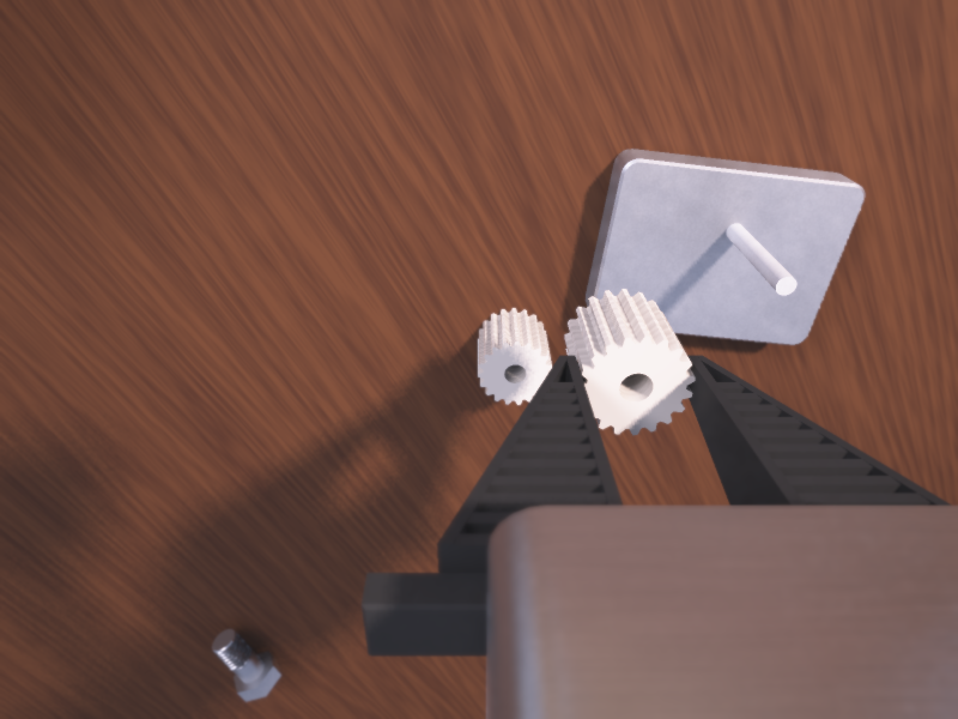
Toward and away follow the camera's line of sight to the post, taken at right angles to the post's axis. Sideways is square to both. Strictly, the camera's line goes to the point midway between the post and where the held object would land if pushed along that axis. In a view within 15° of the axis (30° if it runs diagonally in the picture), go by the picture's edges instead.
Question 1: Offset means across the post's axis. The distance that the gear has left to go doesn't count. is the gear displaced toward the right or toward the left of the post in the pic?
toward the left
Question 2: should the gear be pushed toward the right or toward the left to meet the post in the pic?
toward the right
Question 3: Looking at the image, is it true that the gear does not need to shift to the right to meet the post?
No
